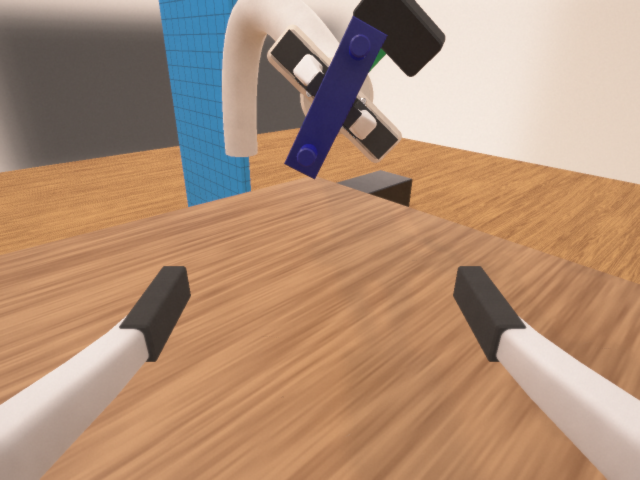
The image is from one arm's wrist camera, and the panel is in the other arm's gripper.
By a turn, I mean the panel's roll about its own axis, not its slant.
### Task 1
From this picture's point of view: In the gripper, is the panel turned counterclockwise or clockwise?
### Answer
Counterclockwise

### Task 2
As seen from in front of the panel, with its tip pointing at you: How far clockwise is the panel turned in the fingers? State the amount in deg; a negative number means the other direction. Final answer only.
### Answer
-16
